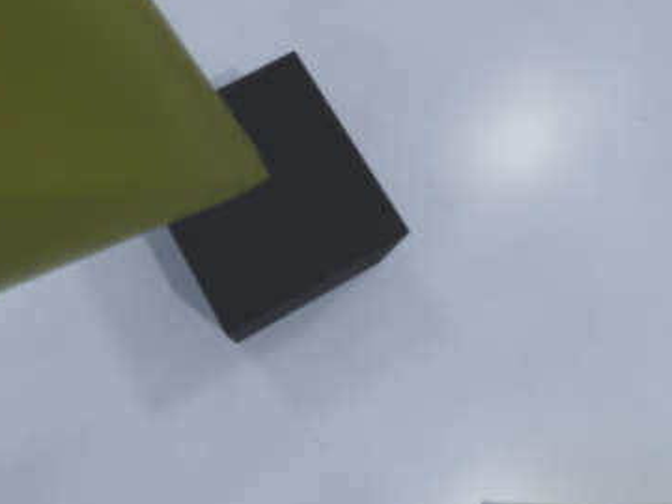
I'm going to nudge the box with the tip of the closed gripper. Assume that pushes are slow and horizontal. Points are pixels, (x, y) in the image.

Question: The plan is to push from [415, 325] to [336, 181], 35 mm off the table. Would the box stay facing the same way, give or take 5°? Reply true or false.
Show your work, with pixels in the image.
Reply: In the image, it goes mostly up.
The center of mass is at [263, 208]. Projected to the push's height, it's at [263, 196].
The push's line passes right of the center of mass.
Pushing up, right of the center of mass, turns it counterclockwise.
Answer: false
